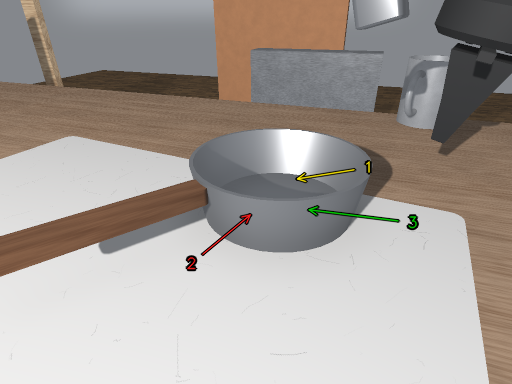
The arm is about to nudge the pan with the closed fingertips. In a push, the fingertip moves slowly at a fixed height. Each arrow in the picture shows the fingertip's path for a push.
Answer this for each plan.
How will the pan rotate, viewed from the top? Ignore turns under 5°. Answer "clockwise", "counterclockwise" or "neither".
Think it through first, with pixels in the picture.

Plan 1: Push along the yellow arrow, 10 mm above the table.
Center of mass: (270, 192)
Path: (354, 169) to (297, 178)
Looking along the push, its line passes 35 mm right of the center of mass.
Pushing on the right turns it counterclockwise.
Answer: counterclockwise
